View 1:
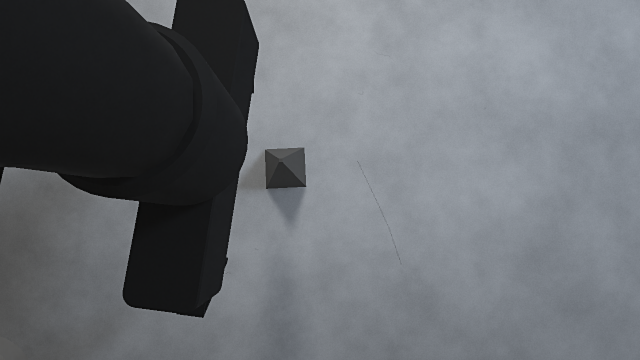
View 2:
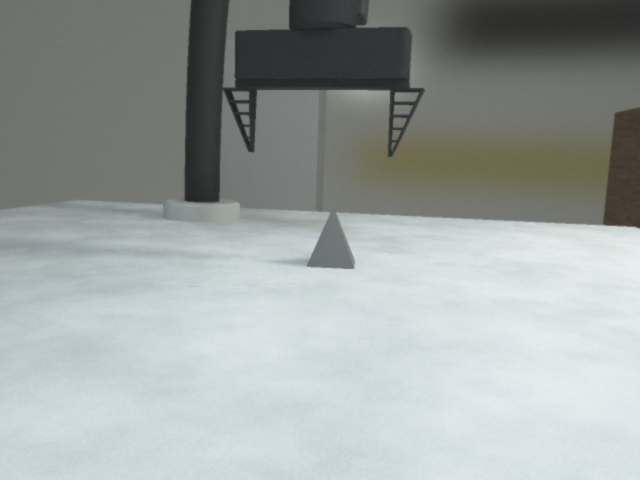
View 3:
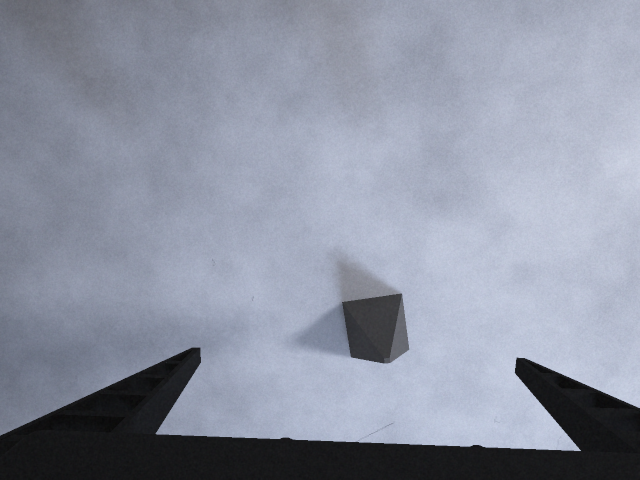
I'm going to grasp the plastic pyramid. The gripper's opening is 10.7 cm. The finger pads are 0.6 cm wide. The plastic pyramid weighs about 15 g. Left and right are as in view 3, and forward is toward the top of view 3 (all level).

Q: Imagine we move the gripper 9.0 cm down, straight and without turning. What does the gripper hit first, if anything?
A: The table
